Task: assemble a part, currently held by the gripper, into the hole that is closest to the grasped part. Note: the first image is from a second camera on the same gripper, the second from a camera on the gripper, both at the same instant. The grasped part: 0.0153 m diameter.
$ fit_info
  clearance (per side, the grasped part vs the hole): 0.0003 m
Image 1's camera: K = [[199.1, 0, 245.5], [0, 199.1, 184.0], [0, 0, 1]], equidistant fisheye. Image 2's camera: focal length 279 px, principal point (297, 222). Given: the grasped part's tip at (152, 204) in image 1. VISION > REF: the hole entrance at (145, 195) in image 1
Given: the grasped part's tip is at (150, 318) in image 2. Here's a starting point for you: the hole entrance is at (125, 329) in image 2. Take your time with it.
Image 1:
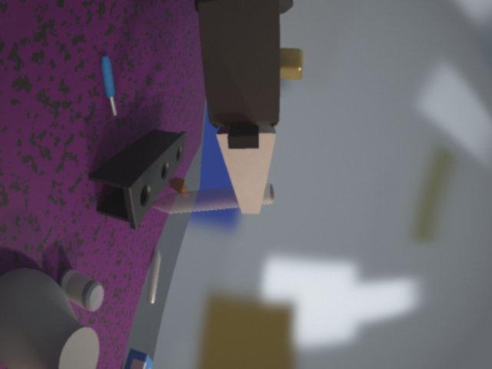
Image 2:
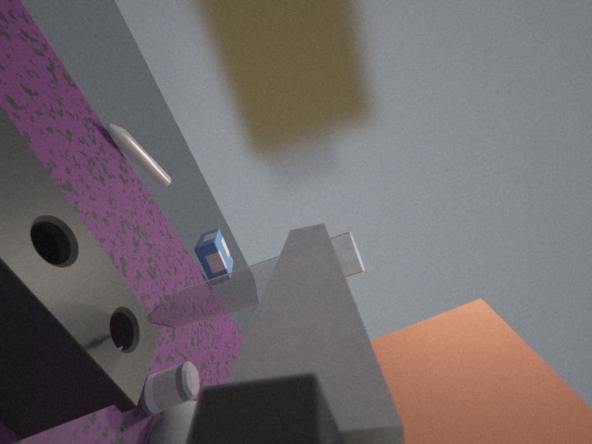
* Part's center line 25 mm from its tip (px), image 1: (182, 202)
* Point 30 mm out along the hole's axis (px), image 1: (180, 203)
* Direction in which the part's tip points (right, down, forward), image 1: [-0.99, 0.10, -0.07]
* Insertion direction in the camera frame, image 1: [-0.98, -0.19, -0.08]
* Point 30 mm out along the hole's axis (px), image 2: (195, 303)
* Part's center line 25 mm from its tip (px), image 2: (198, 303)
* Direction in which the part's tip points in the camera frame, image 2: [-0.91, 0.34, 0.23]
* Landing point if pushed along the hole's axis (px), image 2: (133, 324)
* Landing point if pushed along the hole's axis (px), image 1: (144, 202)

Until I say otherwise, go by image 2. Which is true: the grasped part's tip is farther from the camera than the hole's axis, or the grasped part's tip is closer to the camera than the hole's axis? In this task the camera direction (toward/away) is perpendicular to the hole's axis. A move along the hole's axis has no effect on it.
Farther

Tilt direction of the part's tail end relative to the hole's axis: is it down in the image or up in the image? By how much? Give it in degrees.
2 degrees down

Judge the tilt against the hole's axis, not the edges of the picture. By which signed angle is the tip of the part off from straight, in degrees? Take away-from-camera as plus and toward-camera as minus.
+16°

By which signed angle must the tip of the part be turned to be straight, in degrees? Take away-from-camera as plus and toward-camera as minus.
-16°

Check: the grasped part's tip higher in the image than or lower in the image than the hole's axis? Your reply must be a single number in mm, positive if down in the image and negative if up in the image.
-0.7

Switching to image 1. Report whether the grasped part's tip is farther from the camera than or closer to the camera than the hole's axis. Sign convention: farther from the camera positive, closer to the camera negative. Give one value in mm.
+1.3

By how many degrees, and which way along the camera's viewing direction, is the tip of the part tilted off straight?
3° away from the camera
